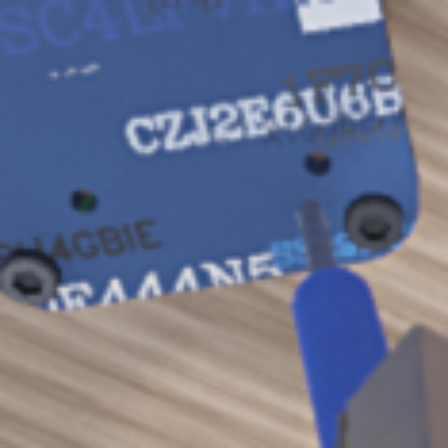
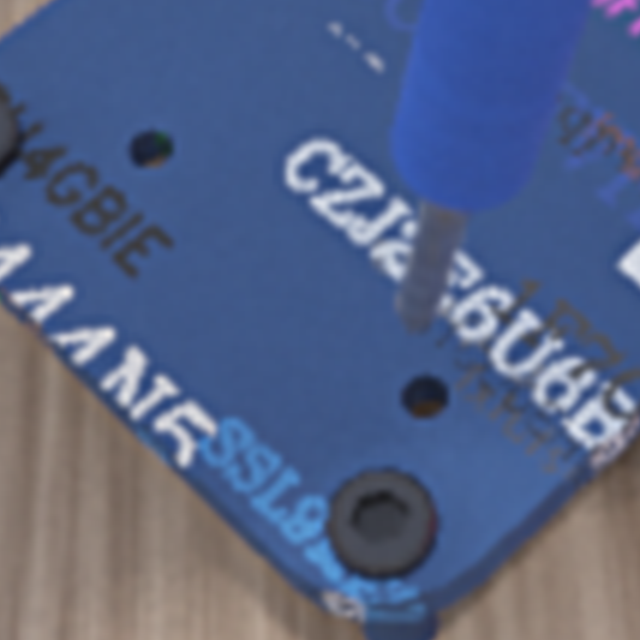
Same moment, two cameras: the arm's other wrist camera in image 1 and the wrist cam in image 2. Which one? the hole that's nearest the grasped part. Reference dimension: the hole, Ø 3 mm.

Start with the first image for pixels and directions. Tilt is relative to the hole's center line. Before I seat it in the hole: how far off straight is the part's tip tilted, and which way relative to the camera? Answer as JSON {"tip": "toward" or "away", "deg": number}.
{"tip": "away", "deg": 8}
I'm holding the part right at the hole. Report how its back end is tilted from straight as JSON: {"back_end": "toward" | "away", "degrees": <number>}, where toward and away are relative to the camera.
{"back_end": "toward", "degrees": 8}
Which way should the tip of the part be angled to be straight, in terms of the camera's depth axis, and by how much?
Toward the camera, 8°
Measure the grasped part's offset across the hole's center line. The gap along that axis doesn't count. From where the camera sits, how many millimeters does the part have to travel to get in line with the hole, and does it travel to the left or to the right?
0.8 mm, to the right
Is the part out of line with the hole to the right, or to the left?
left
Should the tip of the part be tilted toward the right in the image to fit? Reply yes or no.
yes
